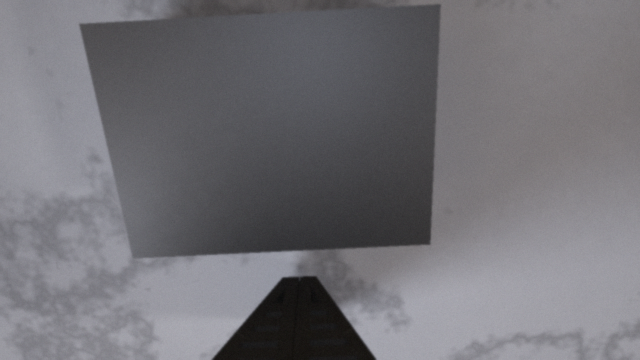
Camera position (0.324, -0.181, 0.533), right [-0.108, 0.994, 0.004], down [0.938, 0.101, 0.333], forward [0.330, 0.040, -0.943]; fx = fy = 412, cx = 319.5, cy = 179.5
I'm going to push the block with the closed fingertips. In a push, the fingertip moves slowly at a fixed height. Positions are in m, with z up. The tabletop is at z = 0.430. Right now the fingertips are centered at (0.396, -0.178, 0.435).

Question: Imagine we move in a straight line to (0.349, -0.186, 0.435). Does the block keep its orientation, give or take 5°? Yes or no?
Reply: Yes

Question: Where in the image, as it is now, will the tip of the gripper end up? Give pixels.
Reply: (285, 140)

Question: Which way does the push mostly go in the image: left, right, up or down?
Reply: up

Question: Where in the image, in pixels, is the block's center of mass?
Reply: (278, 126)
